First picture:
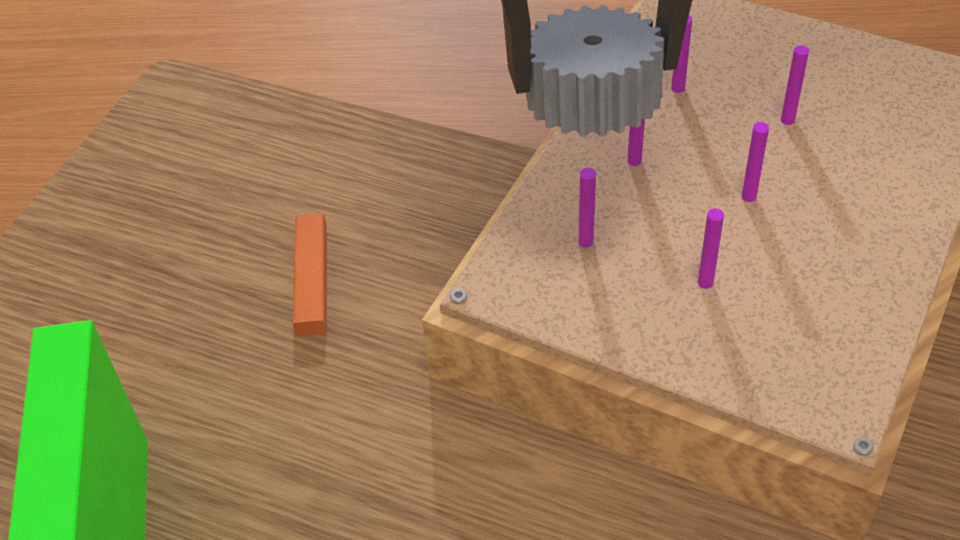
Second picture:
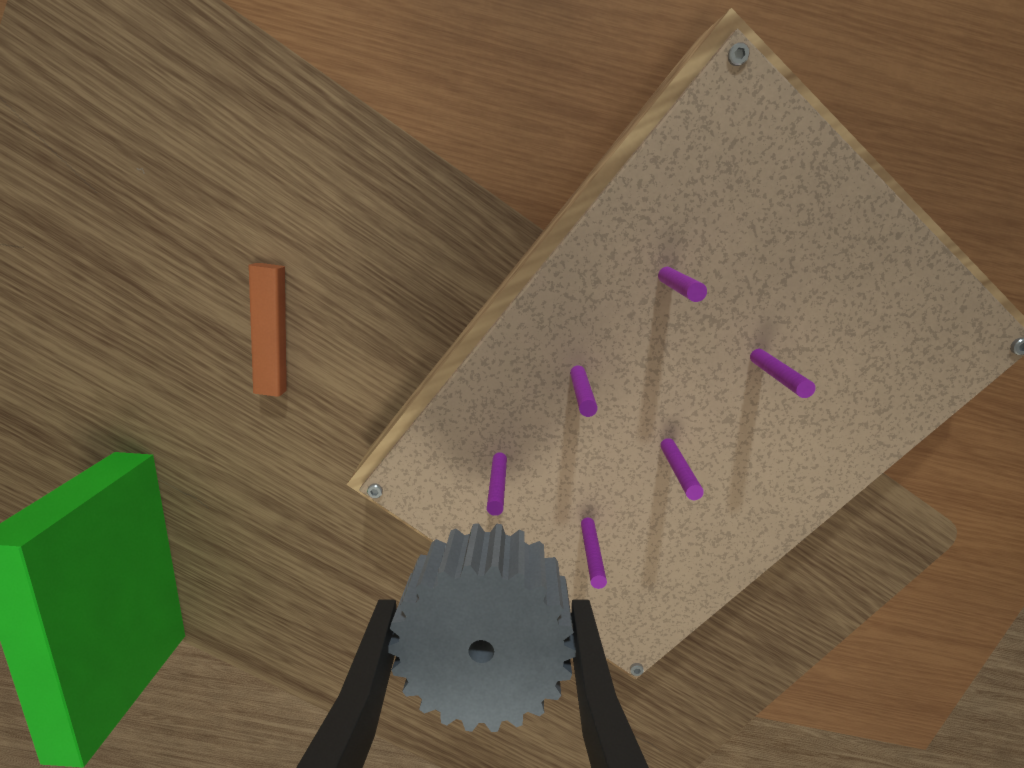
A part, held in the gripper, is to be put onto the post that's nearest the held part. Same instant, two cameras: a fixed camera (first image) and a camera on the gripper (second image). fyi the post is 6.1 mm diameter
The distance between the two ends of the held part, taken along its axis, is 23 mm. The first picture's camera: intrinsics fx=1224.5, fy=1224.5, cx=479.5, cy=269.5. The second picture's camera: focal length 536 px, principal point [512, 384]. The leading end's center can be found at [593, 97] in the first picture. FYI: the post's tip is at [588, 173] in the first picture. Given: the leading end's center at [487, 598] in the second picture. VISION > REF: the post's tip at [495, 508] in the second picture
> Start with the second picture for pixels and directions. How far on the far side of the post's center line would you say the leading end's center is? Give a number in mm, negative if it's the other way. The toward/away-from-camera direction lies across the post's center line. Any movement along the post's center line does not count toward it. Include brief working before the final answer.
The second picture: leading end at [487, 598], post at [495, 508]
The first picture: leading end at [593, 97], post at [588, 173]
Let g be the gap along the axis, d the offset away from the second picture's camera, and s the offset to the right in the second picture
s ≈ 0.4 mm
In the second picture it looks 25.3 mm out along the axis: 0.54 g + 0.84 d = 25.3
In the first picture it looks 25.9 mm out along the axis: 0.71 g - 0.69 d + 0.14 s = 25.9
Solving: g = 40.4 mm, d = 4.1 mm
Answer: 4.1

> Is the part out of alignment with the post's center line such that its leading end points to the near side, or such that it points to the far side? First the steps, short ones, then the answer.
Leading end at [487, 598]
20 mm back along its center line: [482, 644]
If it were straight, that would be at [482, 654]
The difference has a component of 9.0 px to the near side
At about 3.08 px/mm, that's 9.0 / 3.08 = 2.9 mm
Its tail end leans asin(2.9 / 20) = 8° that way, so its leading end points to the far side
Answer: Far side

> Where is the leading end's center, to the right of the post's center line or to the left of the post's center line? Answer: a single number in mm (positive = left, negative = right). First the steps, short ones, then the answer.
Leading end at [487, 598], post at [495, 508]
Gap along the axis ≈ 40.6 mm
Pushed straight on, it lands at [495, 518]
Its miss has a component of 1.1 px right
Scale that way ≈ 2.79 px/mm
Offset = 1.1 / 2.79 = 0.4 mm
Answer: -0.4

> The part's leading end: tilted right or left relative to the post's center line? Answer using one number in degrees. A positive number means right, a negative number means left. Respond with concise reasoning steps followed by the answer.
Leading end at [487, 598]
20 mm back along its center line: [482, 644]
If it were straight, that would be at [482, 654]
The difference has a component of 1.1 px left
At about 3.96 px/mm, that's 1.1 / 3.96 = 0.3 mm
Its tail end leans asin(0.3 / 20) = 1° that way, so its leading end points right
Answer: 1
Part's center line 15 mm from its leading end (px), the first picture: [593, 60]
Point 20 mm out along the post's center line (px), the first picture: [589, 133]
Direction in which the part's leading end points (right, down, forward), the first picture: [0.08, 0.75, 0.66]
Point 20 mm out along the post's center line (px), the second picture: [491, 542]
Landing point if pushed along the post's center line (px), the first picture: [591, 180]
